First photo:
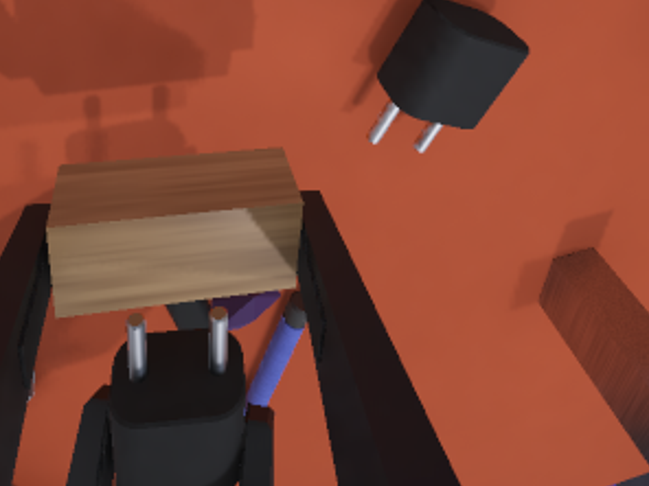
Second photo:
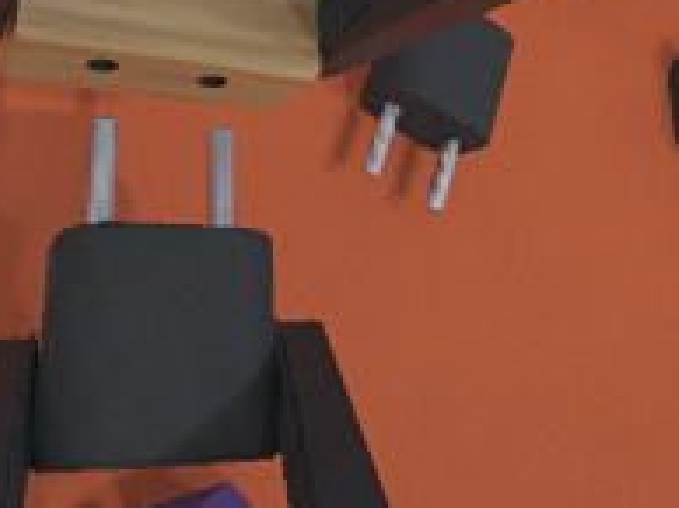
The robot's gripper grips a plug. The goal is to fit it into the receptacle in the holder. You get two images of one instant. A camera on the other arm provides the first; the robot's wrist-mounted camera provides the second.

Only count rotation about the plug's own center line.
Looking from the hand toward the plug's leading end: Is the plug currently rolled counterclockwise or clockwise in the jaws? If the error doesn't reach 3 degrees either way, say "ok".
clockwise
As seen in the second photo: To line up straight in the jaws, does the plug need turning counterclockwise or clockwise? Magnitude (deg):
14 degrees counterclockwise
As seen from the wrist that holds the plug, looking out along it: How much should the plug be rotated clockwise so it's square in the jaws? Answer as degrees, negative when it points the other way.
-14
